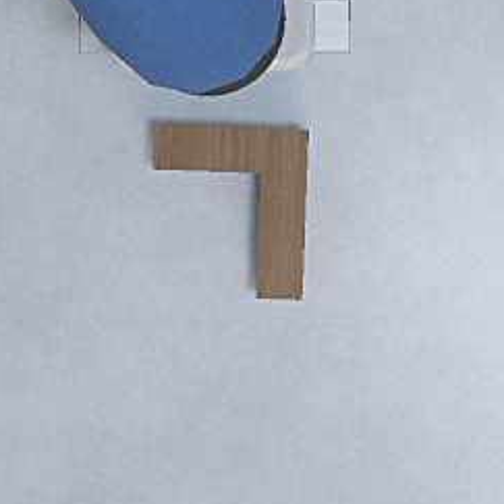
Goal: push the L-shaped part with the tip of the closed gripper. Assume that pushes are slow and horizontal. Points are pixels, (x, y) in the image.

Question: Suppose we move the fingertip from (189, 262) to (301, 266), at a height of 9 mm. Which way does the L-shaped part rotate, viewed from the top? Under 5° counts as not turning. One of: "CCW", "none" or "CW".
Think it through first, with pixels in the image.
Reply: In the image, it goes mostly right.
The center of mass is at (254, 187).
The push's line passes below the center of mass.
Pushing right, below the center of mass, turns it counterclockwise.
Answer: CCW
